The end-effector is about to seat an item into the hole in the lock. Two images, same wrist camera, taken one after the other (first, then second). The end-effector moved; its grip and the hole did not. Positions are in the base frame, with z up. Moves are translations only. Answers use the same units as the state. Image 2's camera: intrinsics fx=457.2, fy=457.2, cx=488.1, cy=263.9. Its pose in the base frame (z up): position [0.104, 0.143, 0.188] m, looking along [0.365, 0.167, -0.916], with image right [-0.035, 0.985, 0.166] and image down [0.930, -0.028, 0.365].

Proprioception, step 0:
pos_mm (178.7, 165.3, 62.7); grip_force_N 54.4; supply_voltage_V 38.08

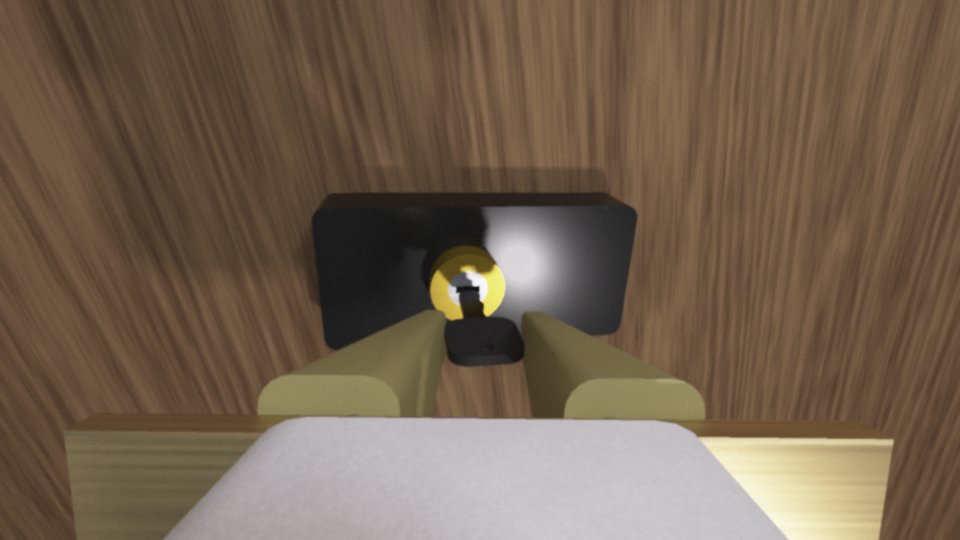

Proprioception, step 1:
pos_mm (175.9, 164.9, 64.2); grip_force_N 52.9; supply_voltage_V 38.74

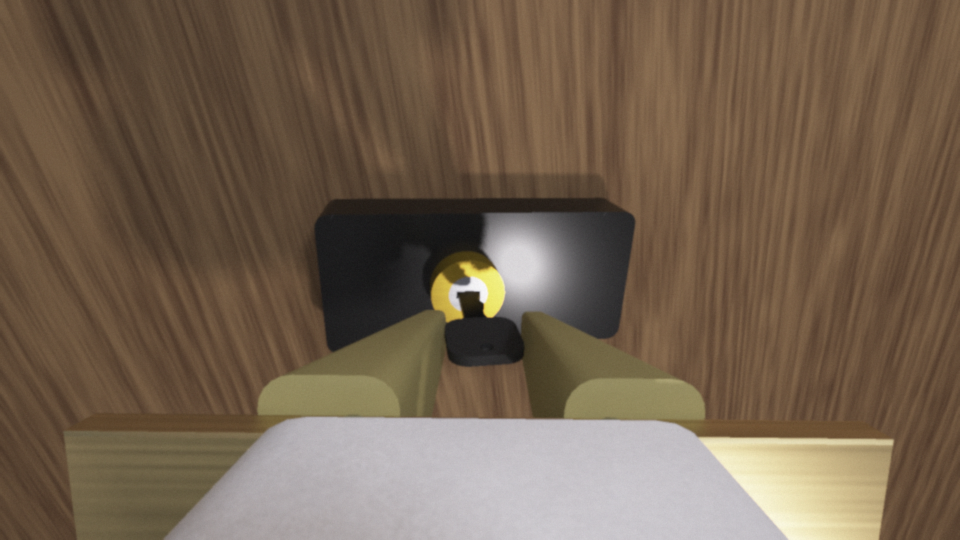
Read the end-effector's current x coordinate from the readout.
175.9

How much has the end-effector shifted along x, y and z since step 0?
(-2.8, -0.4, 1.5)

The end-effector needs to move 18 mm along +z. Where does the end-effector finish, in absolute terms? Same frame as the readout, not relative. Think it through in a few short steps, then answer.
Now at (175.9, 164.9, 64.2)
Move by (0.0, 0.0, 18.0)
x: 175.9 + 0.0 = 175.9
y: 164.9 + 0.0 = 164.9
z: 64.2 + 18.0 = 82.2
Answer: (175.9, 164.9, 82.2)
